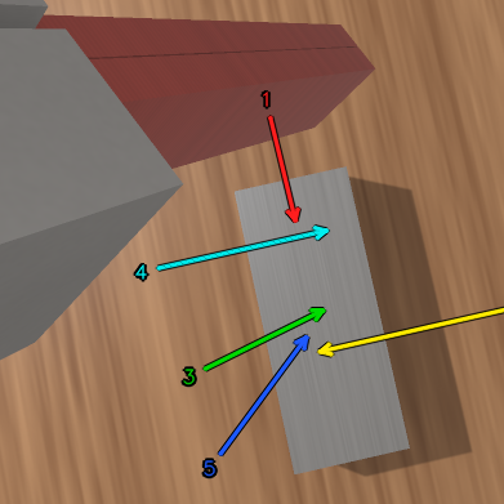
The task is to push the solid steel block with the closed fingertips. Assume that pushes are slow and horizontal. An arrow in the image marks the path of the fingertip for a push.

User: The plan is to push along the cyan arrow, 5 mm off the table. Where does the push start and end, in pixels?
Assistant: From [158, 268] to [326, 230]

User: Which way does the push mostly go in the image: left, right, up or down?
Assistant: right

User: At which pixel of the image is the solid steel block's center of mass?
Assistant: [322, 314]

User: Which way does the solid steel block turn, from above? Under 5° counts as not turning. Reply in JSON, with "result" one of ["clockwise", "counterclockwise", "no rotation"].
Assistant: {"result": "clockwise"}
